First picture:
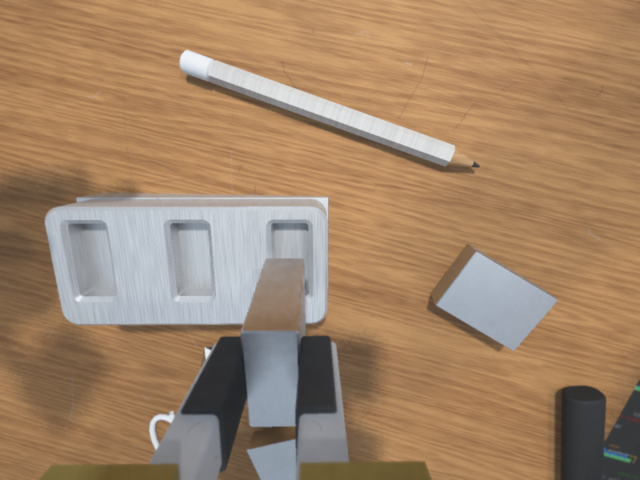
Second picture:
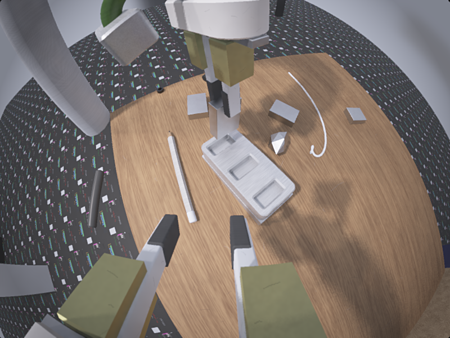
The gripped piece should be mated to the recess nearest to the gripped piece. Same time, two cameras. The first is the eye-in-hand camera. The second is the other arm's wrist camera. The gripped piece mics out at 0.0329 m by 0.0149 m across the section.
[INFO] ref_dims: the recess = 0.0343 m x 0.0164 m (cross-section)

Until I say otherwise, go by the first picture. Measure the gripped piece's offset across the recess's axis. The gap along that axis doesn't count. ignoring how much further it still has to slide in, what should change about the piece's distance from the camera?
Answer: make it closer
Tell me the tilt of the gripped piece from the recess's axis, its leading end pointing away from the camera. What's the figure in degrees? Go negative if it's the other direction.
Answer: -7
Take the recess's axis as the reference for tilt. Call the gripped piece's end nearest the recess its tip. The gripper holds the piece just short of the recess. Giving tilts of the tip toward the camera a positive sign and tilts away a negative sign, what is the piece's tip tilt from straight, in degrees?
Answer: +7°
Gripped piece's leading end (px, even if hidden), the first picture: (286, 296)
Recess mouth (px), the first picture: (290, 261)
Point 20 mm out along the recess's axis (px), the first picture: (286, 277)
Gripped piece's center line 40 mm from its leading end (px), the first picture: (274, 367)
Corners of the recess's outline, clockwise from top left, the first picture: (270, 224), (308, 223), (308, 297), (273, 297)
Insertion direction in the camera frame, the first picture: [-0.01, -0.25, 0.97]
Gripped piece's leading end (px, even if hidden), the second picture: (224, 130)
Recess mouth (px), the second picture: (221, 143)
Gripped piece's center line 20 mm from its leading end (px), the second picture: (224, 118)
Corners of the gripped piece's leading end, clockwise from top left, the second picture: (210, 132), (231, 121), (238, 127), (217, 139)
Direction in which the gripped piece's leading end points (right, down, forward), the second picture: [-0.02, 0.51, 0.86]
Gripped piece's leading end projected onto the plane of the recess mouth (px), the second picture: (225, 140)
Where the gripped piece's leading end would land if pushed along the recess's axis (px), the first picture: (289, 277)
